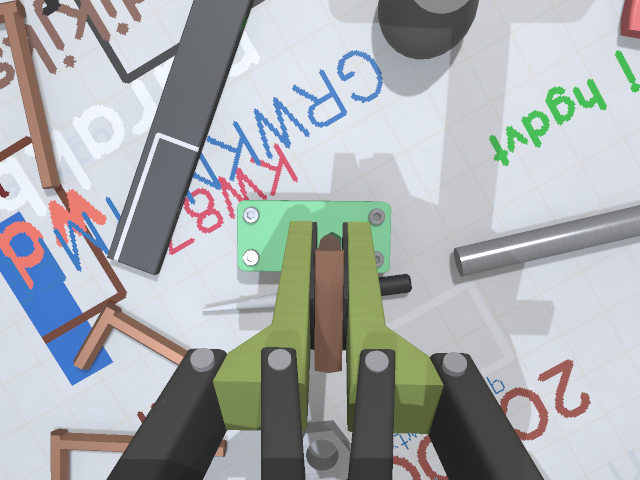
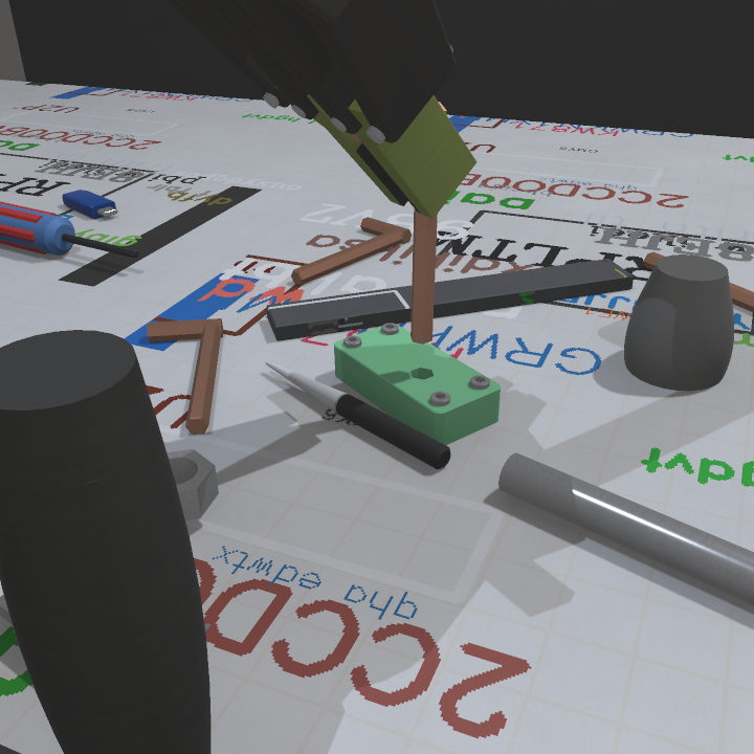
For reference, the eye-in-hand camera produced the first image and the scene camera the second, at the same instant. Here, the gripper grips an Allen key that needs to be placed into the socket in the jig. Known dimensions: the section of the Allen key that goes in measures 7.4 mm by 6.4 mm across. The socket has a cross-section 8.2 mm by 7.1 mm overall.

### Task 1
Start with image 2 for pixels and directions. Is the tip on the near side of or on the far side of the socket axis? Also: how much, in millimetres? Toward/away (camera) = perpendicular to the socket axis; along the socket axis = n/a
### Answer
1.0 mm to the far side
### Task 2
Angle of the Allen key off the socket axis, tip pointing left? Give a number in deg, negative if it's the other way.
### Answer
1.2
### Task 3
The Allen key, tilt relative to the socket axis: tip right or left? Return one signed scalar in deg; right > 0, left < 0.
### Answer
-1.2
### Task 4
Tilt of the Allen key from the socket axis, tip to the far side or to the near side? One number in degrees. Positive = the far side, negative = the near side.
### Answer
-0.8
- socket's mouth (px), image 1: [332, 242]
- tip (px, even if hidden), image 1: [329, 244]
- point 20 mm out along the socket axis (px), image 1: [332, 247]
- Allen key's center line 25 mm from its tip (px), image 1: [329, 250]
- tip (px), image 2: [421, 339]
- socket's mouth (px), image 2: [421, 373]
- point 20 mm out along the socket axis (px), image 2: [422, 317]
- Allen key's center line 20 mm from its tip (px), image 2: [423, 281]
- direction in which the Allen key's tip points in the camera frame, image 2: [0.00, 0.87, 0.49]
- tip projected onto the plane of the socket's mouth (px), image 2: [421, 371]
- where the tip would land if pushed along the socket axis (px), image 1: [329, 241]
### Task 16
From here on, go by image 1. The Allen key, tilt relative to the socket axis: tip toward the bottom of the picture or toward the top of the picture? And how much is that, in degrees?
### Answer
1.4° down
